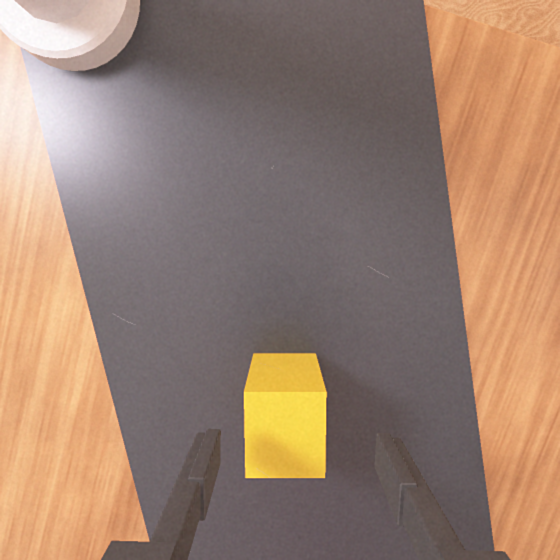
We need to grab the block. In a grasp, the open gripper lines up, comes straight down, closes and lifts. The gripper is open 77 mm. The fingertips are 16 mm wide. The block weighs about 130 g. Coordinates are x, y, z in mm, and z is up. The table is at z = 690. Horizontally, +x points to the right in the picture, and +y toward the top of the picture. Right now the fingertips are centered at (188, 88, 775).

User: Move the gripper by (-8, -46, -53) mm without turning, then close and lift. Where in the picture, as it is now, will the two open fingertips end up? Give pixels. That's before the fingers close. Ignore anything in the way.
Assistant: (224, 464) and (340, 467)

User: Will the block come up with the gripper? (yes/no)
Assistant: no

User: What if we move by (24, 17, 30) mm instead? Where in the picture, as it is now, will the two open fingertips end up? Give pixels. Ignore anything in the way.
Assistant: (266, 452) and (455, 457)

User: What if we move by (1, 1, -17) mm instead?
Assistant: (227, 426) and (368, 429)

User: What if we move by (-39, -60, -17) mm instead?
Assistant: (159, 526) and (294, 530)

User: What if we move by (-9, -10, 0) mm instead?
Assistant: (203, 464) and (356, 468)

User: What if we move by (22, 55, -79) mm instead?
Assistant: (270, 306) and (380, 308)

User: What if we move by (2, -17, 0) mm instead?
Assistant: (225, 476) and (378, 481)

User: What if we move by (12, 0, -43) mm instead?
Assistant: (253, 405) and (377, 408)

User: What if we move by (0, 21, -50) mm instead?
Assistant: (233, 369) and (355, 372)
